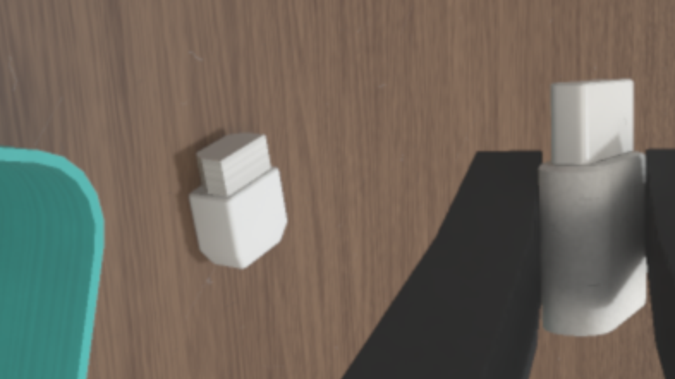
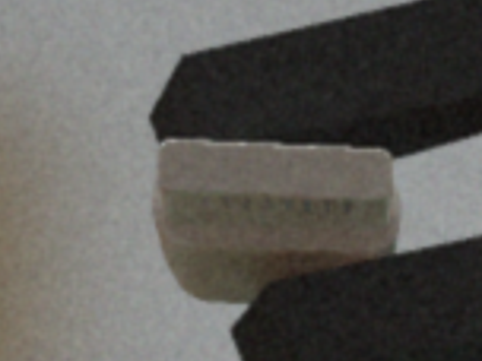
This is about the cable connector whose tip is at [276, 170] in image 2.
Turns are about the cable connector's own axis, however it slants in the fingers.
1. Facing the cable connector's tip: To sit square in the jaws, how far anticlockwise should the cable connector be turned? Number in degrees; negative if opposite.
19
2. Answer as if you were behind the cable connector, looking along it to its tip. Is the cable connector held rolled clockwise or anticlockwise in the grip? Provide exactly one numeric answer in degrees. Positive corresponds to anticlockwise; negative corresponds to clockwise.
19
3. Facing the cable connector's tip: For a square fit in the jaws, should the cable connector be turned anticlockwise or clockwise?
anticlockwise
